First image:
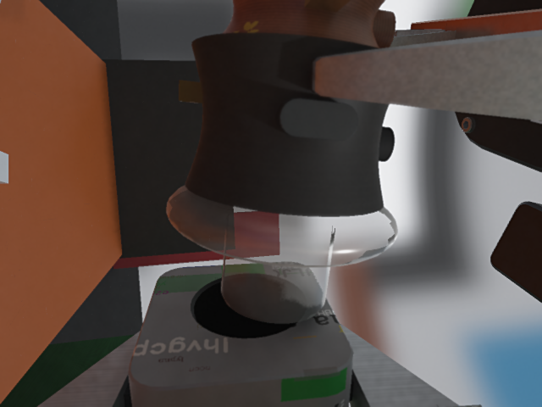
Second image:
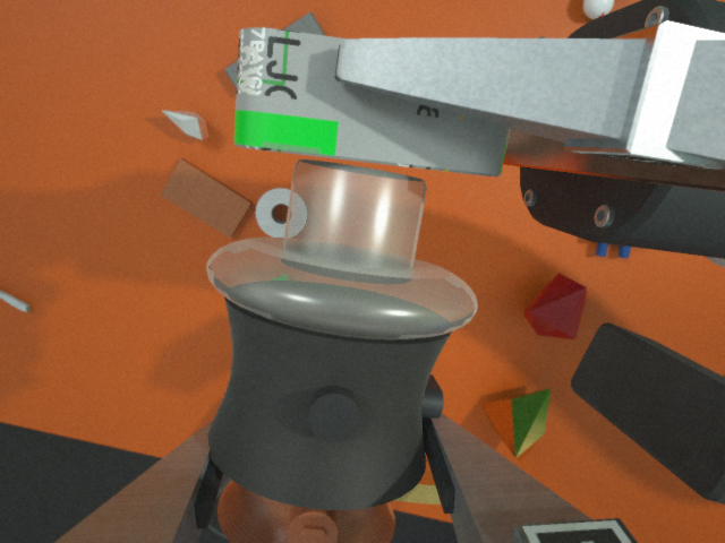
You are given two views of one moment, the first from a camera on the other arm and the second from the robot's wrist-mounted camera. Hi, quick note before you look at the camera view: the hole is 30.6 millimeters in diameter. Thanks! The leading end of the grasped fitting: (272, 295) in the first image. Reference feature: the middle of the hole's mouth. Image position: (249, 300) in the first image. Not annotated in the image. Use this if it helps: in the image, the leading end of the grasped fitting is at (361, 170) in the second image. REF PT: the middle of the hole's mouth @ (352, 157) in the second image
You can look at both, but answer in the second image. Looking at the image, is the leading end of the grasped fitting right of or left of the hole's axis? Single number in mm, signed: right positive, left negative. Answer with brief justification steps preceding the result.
Tip at (361, 170), hole at (352, 157)
Gap along the axis ≈ 2.3 mm
Pushed straight in, it lands at (363, 159)
Its miss has a component of 11.1 px right
Scale that way ≈ 4.59 px/mm
Offset = 11.1 / 4.59 = 2.4 mm
Final answer: 2.4
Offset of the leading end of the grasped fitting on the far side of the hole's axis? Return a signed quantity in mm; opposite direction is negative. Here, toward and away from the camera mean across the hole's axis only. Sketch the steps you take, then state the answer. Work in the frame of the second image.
The second image: tip at (361, 170), hole at (352, 157)
The first image: tip at (272, 295), hole at (249, 300)
Let g be the gap along the axis, d the offset away from the second image's camera, and s the offset to the right in the second image
s ≈ 2.4 mm
In the second image it looks 2.5 mm out along the axis: 1.0 g - 0.02 d = 2.5
In the first image it looks 6.5 mm across the axis (right is positive): -0.99 d + 0.14 s = 6.5
Solving: g = 2.4 mm, d = -6.2 mm
Final answer: -6.2
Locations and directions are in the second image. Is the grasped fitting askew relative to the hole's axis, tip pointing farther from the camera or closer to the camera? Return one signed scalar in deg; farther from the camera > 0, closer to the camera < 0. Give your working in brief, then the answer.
Tip at (361, 170)
50 mm back along its center line: (326, 391)
If it were straight, that would be at (337, 383)
The difference has a component of 10.3 px closer to the camera
At about 2.1 px/mm, that's 10.3 / 2.1 = 4.9 mm
Its rear end leans asin(4.9 / 50) = 6° that way, so its tip points farther from the camera
Final answer: 6
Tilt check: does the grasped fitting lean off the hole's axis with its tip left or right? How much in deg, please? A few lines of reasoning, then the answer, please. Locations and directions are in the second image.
Tip at (361, 170)
50 mm back along its center line: (326, 391)
If it were straight, that would be at (337, 383)
The difference has a component of 10.1 px left
At about 4.31 px/mm, that's 10.1 / 4.31 = 2.3 mm
Its rear end leans asin(2.3 / 50) = 3° that way, so its tip points right
Final answer: Right, 3 deg
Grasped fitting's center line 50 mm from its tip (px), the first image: (292, 109)
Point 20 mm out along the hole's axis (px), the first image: (248, 234)
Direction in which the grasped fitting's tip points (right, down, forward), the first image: [-0.10, 0.97, 0.22]
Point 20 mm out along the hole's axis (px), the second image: (342, 244)
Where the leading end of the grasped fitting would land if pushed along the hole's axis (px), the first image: (272, 303)
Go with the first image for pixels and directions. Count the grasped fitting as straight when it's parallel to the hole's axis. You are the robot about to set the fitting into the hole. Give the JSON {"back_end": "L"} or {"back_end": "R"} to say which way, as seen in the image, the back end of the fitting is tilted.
{"back_end": "R"}
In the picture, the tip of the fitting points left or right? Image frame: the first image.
left
